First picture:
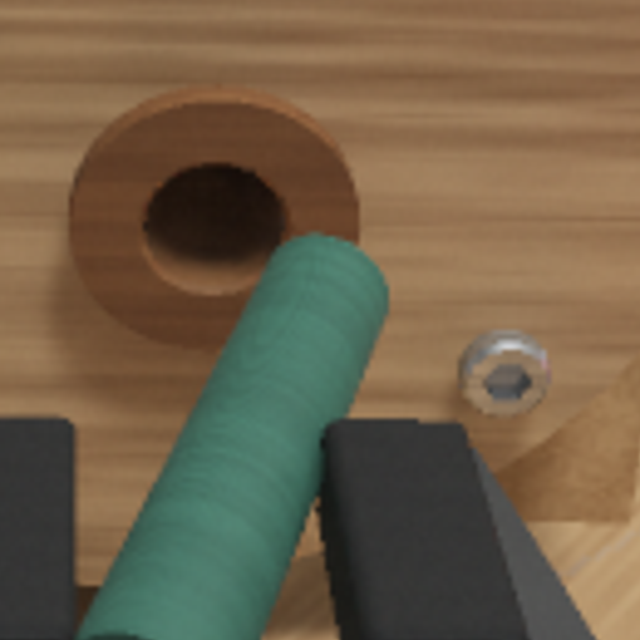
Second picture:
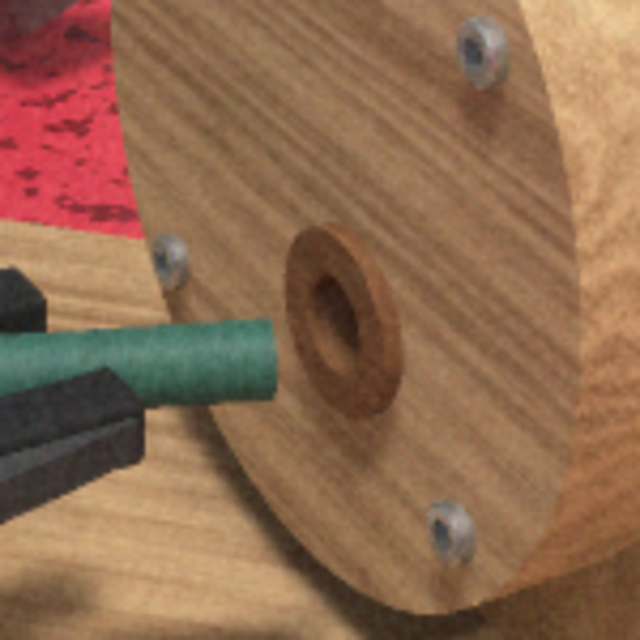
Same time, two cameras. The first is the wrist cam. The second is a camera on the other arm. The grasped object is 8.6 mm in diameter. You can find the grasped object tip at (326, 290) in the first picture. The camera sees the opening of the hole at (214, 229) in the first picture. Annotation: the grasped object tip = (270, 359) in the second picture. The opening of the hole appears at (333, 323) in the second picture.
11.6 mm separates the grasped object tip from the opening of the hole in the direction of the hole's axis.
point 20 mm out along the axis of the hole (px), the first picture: (236, 400)
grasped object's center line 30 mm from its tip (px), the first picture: (190, 592)
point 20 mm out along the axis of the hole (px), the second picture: (169, 370)
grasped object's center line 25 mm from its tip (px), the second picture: (29, 375)
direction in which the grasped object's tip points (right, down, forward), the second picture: [0.98, -0.04, 0.21]
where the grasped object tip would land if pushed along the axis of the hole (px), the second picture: (365, 331)
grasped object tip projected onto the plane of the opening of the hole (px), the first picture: (306, 199)
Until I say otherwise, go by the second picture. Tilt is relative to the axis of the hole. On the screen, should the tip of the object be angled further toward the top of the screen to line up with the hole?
Yes
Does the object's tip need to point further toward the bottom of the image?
No
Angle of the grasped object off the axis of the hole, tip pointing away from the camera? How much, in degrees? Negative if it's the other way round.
-17
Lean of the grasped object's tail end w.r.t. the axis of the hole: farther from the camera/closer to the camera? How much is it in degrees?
farther, 17°
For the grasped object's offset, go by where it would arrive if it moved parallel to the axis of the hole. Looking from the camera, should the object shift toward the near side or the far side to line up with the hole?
Far side
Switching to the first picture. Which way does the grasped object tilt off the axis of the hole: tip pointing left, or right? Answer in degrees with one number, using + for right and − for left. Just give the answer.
21
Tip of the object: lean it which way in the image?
Left
